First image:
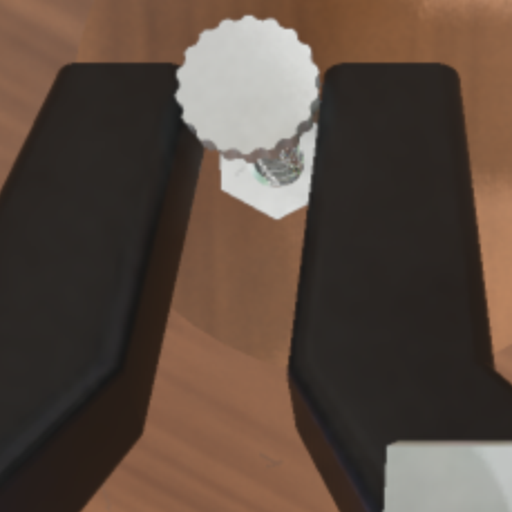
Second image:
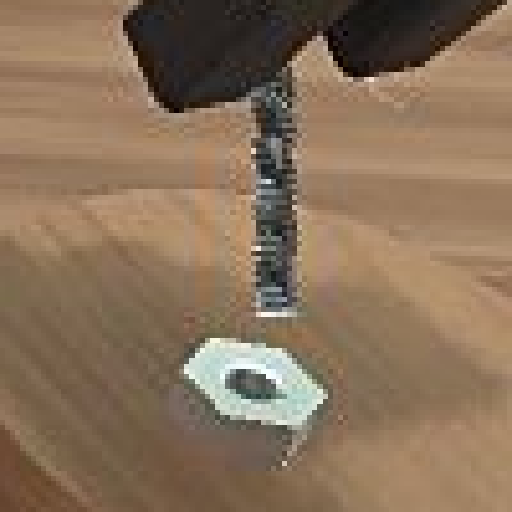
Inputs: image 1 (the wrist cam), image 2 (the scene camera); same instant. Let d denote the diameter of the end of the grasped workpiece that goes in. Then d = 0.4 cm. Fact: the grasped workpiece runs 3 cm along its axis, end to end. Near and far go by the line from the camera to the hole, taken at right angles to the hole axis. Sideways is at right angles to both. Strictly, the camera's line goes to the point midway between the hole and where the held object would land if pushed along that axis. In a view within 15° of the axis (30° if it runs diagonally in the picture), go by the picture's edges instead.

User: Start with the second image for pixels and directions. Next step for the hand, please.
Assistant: Swing the grasped workpiece's rear end 23 deg right and 26 deg to the near side, pivoting on its tip. Shift the grasped workpiece 2.3 mm to the near side. Then push it straight in.

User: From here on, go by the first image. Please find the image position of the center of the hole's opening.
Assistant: (275, 161)

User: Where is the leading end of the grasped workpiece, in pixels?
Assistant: (282, 165)

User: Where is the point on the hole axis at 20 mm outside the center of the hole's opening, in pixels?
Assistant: (238, 259)

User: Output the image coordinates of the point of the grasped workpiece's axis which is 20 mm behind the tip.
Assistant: (262, 117)

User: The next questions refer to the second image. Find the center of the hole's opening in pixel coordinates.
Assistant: (254, 382)

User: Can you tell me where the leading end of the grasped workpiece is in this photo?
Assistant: (276, 315)

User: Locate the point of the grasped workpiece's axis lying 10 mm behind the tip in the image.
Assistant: (275, 196)

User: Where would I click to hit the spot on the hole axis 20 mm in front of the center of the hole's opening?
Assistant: (335, 190)

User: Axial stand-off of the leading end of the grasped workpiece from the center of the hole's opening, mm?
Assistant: 5.4 mm

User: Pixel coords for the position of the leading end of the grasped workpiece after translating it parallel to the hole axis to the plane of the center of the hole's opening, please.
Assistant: (255, 365)

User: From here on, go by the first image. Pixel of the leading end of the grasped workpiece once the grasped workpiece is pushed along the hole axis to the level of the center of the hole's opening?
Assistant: (290, 143)
